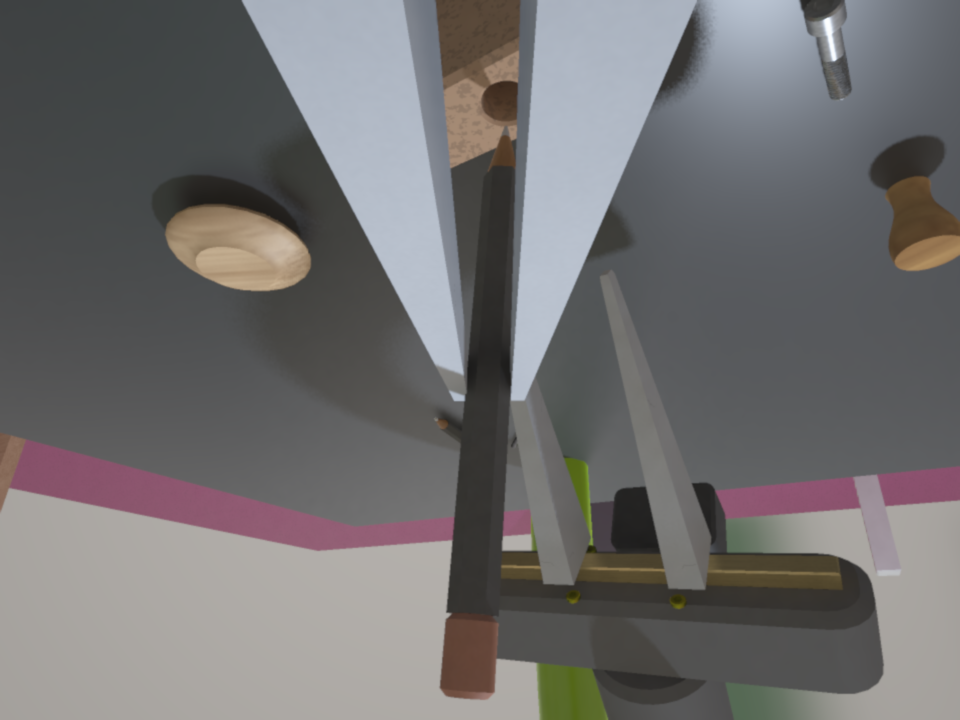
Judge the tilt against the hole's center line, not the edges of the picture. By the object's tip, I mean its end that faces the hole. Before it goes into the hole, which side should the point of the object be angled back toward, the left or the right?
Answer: It should be angled back toward the left.
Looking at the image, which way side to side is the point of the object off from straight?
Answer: Right
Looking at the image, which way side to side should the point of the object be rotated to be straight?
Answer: Left
